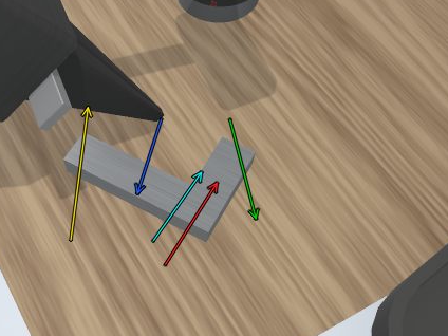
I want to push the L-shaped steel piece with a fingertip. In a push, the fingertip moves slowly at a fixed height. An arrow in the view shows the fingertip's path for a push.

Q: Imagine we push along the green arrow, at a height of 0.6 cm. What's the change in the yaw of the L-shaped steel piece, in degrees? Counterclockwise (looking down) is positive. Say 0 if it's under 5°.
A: -54

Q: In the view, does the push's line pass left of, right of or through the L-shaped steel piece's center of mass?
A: Right of it

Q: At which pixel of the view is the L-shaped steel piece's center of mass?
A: (165, 182)

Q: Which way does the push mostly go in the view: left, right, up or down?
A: down

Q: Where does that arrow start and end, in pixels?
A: From (229, 119) to (255, 218)
